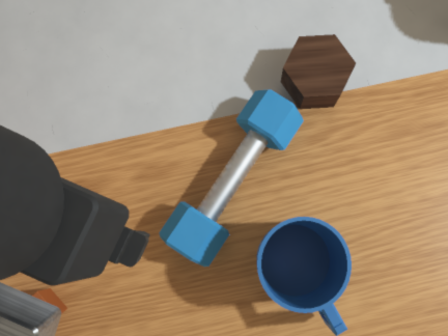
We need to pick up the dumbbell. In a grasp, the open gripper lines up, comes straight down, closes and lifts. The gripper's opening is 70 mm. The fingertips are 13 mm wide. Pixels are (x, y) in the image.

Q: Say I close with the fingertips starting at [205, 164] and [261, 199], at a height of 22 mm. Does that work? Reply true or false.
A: true
